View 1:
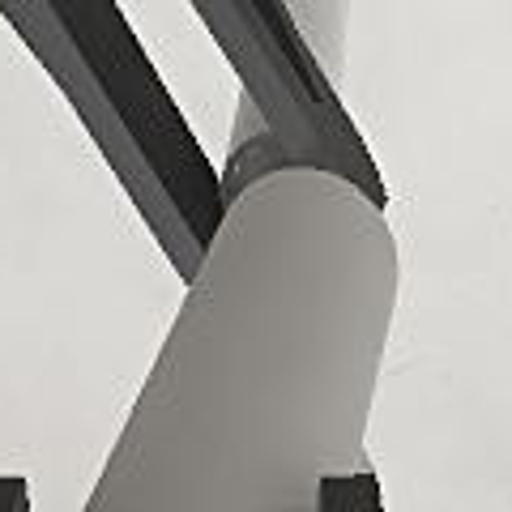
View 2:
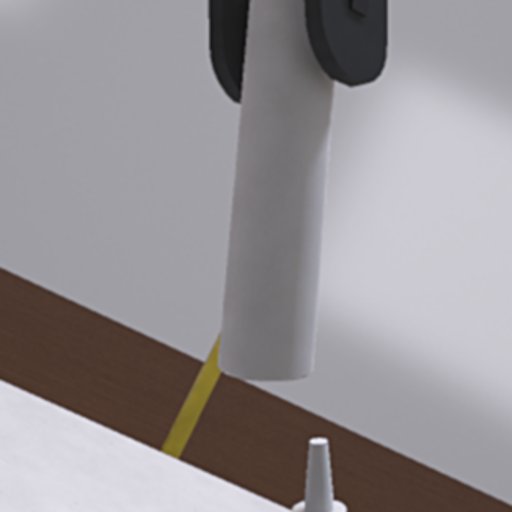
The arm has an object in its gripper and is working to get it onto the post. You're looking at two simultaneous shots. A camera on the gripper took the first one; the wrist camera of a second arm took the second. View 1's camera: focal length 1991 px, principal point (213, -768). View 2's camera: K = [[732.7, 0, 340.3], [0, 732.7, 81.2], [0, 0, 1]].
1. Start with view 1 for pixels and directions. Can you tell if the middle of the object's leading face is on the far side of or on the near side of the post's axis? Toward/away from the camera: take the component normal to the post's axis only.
Near side

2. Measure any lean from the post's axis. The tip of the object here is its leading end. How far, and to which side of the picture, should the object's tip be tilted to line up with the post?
6° to the left

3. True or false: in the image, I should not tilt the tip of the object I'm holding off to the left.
False
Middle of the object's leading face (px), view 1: (307, 262)
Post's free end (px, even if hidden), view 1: (265, 305)
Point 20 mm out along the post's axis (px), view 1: (244, 469)
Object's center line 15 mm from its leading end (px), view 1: (265, 381)
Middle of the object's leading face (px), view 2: (265, 368)
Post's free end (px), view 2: (318, 441)
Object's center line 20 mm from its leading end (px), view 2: (280, 190)
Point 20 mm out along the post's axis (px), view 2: (317, 262)
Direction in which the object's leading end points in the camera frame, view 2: [-0.07, 0.99, -0.12]
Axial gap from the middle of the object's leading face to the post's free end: 8.6 mm
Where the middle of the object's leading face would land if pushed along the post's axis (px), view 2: (265, 450)
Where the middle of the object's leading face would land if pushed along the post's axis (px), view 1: (311, 206)
